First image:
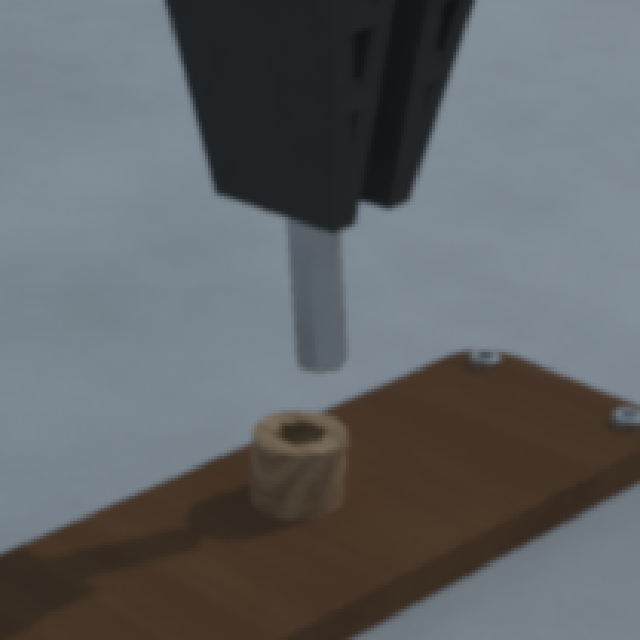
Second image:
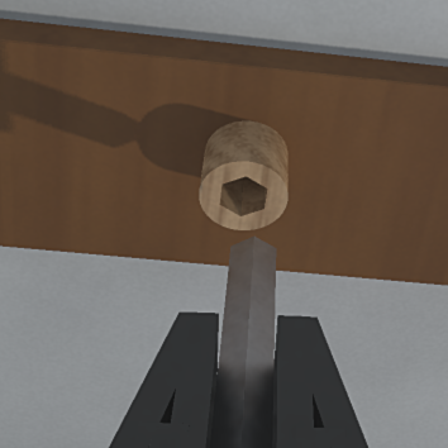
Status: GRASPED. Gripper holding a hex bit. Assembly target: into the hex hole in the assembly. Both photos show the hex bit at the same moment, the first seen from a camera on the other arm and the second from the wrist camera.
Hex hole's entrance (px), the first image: [299, 432]
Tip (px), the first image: [322, 364]
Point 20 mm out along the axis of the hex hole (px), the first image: [306, 270]
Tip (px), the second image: [253, 256]
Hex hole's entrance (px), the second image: [243, 196]
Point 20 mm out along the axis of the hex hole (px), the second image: [234, 320]
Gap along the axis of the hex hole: 0.0087 m
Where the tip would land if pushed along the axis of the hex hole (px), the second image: [255, 207]
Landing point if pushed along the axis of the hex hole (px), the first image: [319, 432]
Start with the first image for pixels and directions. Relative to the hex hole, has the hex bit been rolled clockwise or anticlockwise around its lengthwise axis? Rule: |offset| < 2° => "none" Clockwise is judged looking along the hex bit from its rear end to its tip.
Anticlockwise
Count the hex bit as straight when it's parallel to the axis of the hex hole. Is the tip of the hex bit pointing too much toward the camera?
Yes
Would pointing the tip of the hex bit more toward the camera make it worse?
Yes
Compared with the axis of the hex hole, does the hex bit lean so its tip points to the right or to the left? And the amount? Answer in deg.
Right, 6.5°
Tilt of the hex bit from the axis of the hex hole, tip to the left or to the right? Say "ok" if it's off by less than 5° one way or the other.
Right
